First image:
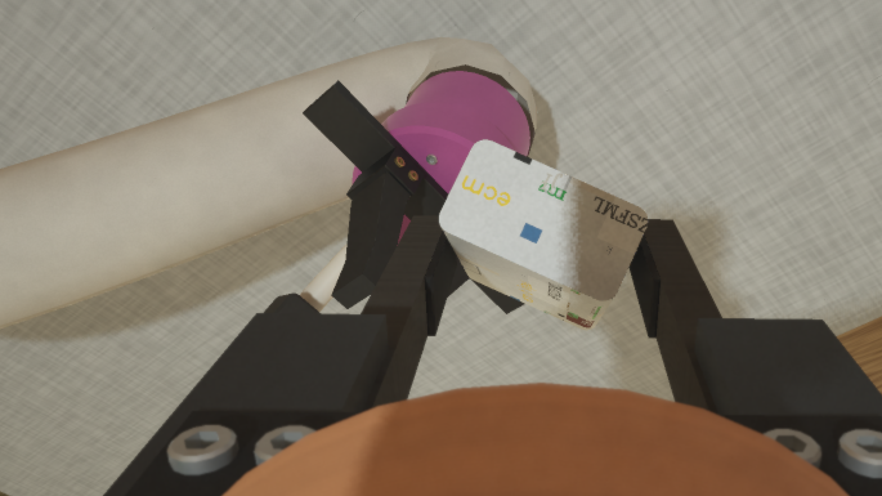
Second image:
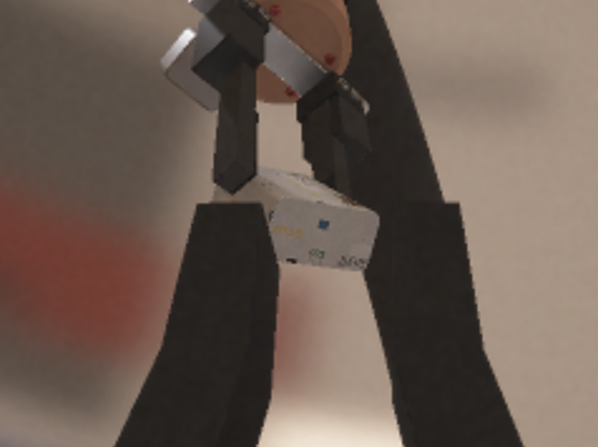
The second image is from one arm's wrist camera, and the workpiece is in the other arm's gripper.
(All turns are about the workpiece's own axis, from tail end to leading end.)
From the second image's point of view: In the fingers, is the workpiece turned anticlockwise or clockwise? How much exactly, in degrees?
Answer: 24 degrees anticlockwise

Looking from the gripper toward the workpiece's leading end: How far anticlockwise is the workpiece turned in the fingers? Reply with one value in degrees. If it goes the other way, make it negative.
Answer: -24

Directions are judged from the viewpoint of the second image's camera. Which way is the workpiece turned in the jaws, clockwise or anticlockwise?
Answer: Anticlockwise

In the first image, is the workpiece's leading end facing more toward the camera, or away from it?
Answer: Away
